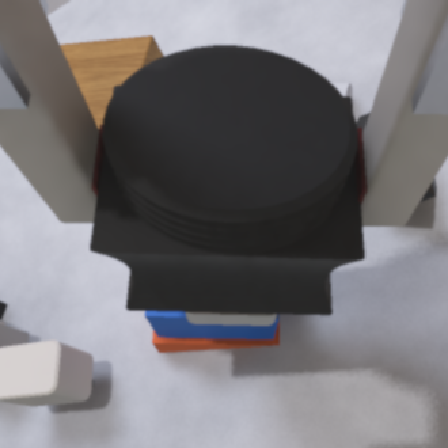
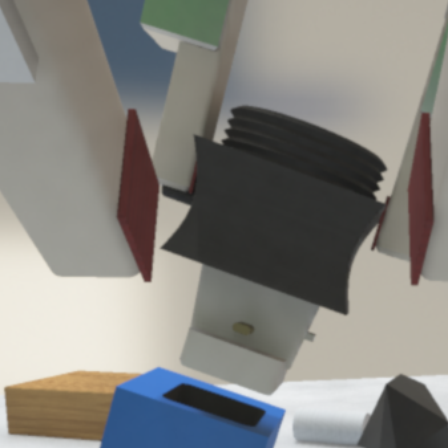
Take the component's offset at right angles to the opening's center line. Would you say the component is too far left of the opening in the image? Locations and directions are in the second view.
No

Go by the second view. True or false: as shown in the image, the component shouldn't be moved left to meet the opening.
False

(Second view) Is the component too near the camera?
Yes

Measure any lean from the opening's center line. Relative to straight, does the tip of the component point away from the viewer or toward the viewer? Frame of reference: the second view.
toward

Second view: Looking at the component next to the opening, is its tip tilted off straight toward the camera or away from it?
Its tip is tilted off toward the camera.
